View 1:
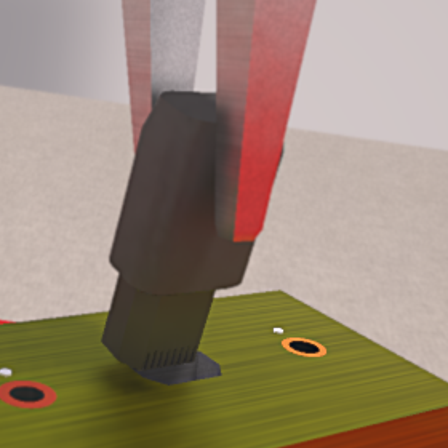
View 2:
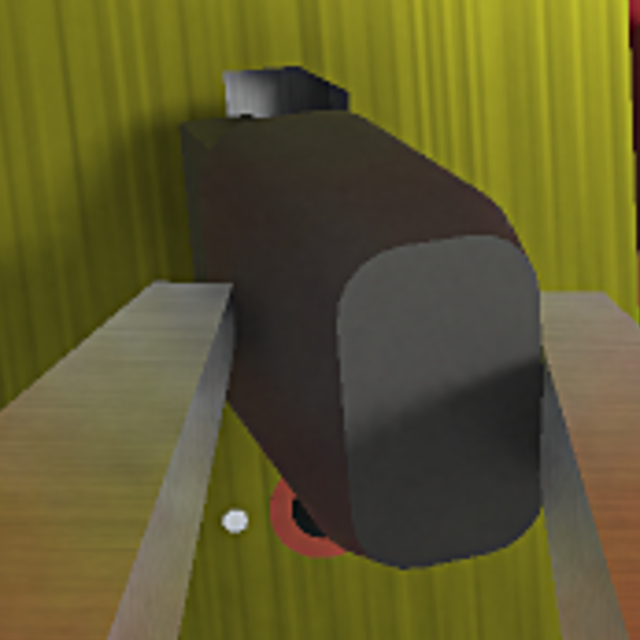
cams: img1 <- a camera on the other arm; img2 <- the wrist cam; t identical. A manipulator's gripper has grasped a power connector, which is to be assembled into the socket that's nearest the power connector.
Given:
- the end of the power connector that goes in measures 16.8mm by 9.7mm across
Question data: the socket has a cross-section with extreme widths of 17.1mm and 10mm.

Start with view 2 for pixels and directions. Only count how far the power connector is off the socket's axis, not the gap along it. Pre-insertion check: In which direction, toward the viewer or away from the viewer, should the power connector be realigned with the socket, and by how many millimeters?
Toward the viewer, 2.1 mm
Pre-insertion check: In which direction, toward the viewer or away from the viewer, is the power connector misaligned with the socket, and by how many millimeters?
Away from the viewer, 2.1 mm
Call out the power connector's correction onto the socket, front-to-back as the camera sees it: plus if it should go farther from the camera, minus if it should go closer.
-2.1 mm
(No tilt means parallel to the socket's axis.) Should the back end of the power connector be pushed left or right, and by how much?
Left, 10.0°
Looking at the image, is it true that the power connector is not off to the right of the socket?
Yes
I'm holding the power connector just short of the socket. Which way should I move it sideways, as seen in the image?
Right.
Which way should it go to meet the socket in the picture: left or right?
Right
